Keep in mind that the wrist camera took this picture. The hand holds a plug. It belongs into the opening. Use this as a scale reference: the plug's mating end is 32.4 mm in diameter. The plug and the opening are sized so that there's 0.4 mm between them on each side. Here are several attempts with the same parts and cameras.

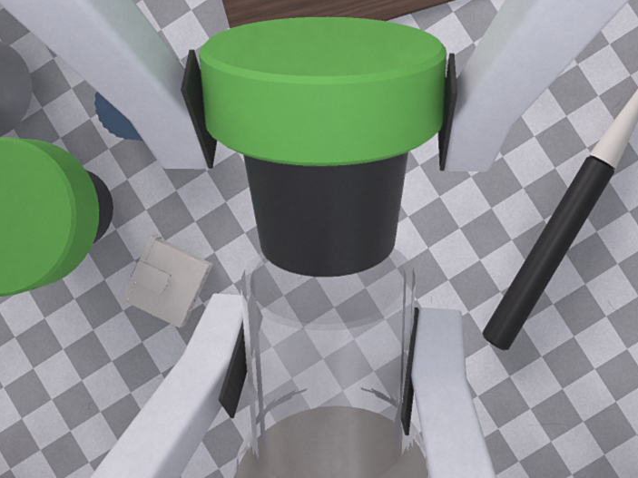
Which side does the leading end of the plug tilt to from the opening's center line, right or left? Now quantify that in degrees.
0°
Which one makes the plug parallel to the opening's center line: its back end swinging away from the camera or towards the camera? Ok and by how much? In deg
0°
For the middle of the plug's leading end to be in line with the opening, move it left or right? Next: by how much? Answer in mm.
0.0 mm
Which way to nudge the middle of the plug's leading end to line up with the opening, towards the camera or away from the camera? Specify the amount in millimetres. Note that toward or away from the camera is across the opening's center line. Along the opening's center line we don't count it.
0.0 mm
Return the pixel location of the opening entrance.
(329, 276)
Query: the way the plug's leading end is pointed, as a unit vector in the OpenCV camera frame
[-0.02, 0.92, 0.39]

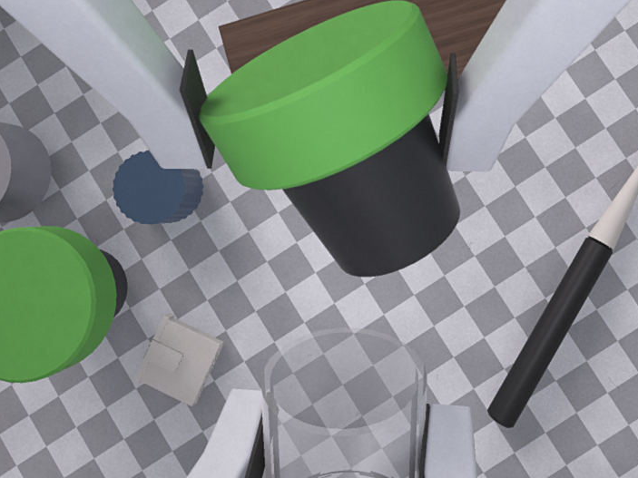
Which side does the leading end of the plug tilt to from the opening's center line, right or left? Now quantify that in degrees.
Right, 25°
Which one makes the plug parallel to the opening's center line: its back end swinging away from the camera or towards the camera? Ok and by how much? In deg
Away, 4°
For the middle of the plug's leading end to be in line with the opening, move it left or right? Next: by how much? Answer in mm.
Left, 11.3 mm
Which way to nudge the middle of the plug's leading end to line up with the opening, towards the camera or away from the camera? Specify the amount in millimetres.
Towards, 1.2 mm
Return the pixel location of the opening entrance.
(344, 375)
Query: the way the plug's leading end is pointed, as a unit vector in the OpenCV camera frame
[0.41, 0.83, 0.38]

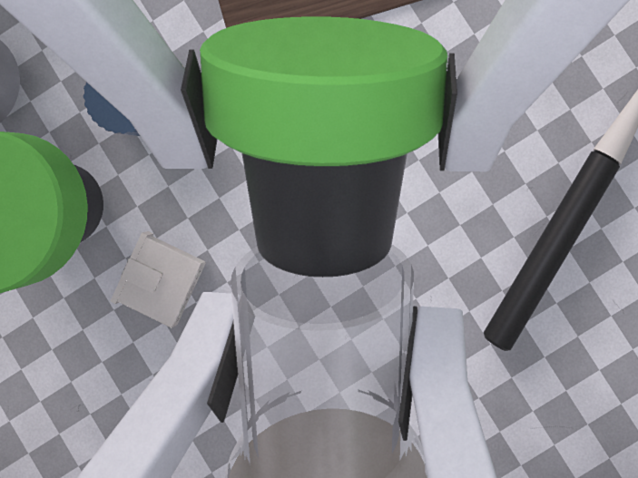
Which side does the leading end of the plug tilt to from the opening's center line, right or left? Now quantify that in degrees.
Left, 1°
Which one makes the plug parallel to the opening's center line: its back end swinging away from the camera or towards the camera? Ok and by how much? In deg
0°
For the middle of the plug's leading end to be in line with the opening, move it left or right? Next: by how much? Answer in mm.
Left, 0.5 mm
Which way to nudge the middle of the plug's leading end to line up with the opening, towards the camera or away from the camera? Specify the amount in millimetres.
Towards, 5.5 mm
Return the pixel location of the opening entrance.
(323, 273)
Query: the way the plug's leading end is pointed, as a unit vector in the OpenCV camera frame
[-0.04, 0.92, 0.39]

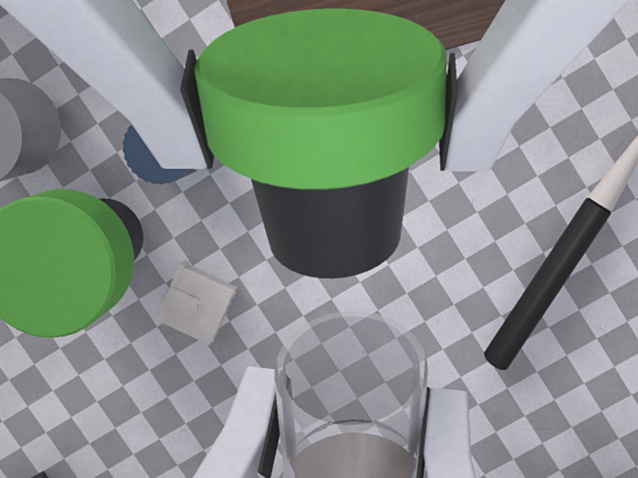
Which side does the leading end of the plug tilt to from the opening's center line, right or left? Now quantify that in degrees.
Right, 2°
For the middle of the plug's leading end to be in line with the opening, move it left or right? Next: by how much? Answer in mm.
Right, 3.1 mm
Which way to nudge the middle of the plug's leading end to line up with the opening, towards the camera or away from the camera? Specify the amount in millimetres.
Towards, 1.0 mm
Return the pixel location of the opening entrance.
(351, 366)
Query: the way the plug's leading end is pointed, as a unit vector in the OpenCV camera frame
[0.02, 0.85, 0.53]

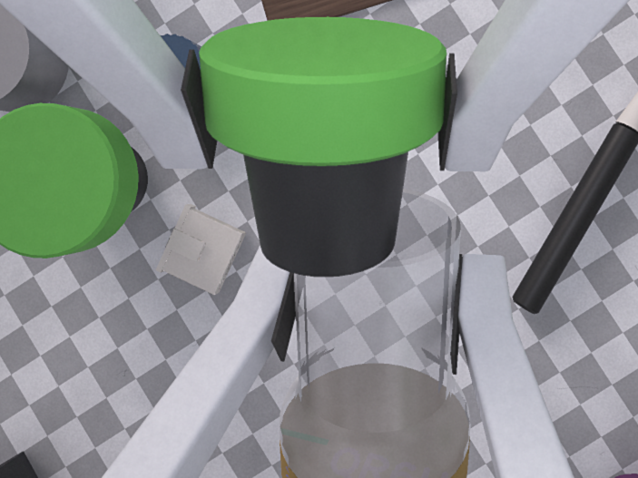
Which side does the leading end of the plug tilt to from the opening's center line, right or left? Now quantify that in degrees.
0°
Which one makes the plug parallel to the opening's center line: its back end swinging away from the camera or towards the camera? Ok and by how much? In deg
Away, 1°
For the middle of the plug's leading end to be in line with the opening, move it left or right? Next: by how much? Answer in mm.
Right, 10.3 mm
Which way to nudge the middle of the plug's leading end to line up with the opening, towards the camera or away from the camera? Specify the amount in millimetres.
Away, 7.9 mm
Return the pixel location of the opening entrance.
(376, 222)
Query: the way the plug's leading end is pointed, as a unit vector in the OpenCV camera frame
[-0.02, 0.92, 0.39]

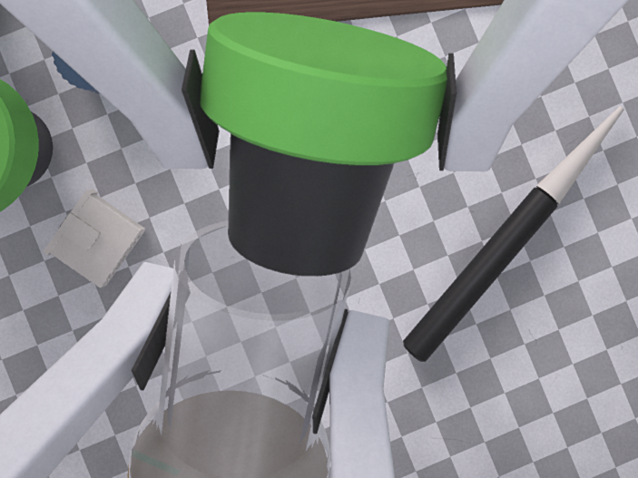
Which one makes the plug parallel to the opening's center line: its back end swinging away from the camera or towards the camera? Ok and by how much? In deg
Towards, 3°
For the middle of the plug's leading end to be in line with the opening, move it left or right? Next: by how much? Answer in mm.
Left, 5.5 mm
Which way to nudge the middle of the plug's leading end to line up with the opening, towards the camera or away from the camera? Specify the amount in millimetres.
Away, 1.4 mm
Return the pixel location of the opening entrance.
(265, 264)
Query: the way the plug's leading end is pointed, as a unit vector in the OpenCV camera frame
[-0.21, 0.92, 0.34]

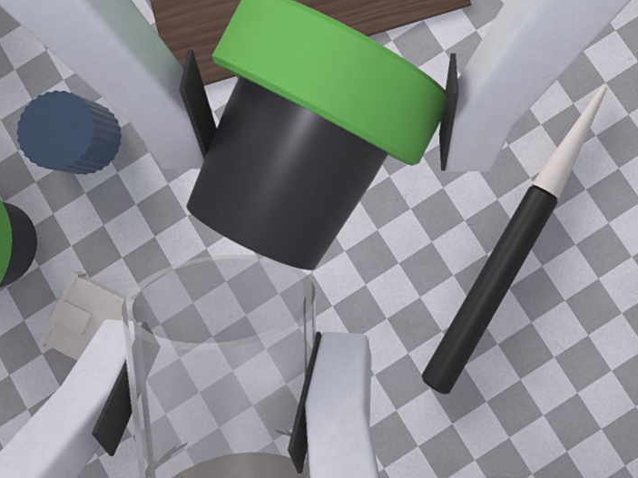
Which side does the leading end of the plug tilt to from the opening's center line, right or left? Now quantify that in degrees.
Left, 30°
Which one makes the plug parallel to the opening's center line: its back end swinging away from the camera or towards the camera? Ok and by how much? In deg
Towards, 12°
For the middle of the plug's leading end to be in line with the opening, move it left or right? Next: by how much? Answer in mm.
Left, 6.6 mm
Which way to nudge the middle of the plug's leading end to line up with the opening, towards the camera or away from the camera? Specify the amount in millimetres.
Towards, 1.6 mm
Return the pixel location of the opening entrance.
(221, 296)
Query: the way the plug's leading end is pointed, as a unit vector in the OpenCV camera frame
[-0.46, 0.89, -0.03]

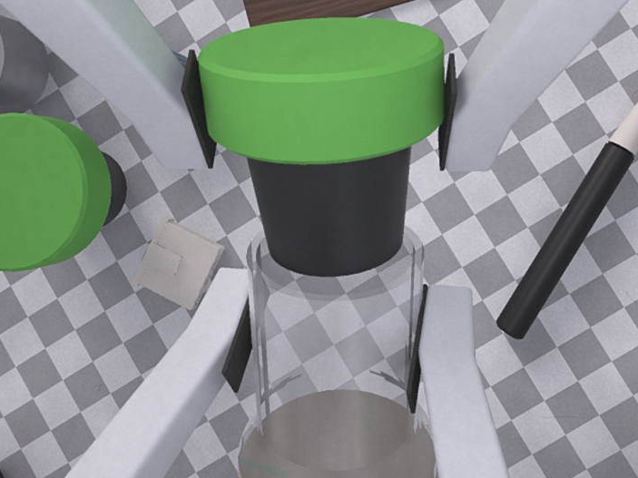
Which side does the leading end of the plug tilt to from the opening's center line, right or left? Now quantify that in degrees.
Right, 3°
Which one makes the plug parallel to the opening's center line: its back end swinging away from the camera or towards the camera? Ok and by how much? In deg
0°
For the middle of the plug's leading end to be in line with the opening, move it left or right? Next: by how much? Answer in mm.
0.0 mm
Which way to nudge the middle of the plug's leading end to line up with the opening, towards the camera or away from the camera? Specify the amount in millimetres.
Towards, 0.1 mm
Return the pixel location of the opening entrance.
(336, 249)
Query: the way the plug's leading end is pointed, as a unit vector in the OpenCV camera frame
[0.03, 0.92, 0.38]
